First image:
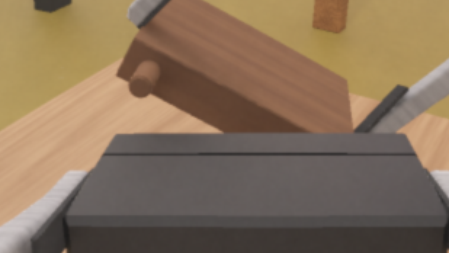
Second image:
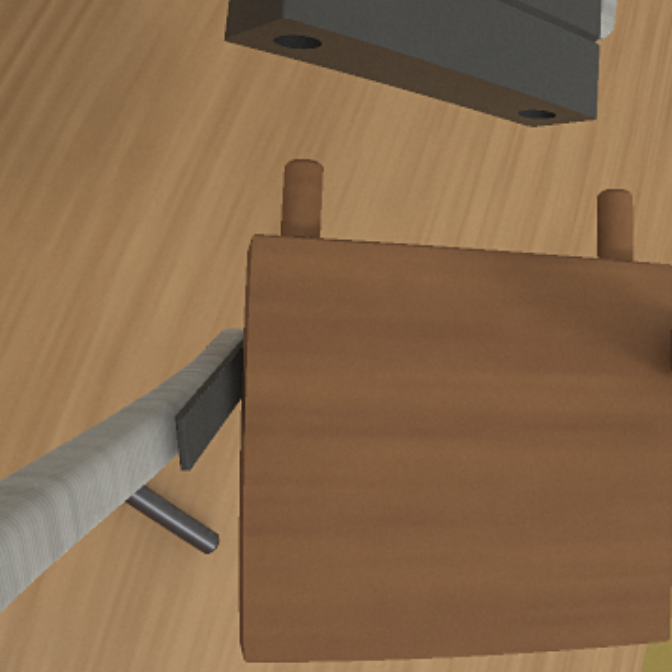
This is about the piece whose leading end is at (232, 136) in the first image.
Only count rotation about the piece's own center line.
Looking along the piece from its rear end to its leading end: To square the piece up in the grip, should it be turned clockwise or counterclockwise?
counterclockwise
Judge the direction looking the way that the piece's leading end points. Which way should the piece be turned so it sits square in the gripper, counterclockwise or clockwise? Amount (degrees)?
counterclockwise, 17°
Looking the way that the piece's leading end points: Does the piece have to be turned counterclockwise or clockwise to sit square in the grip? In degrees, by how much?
counterclockwise, 17°
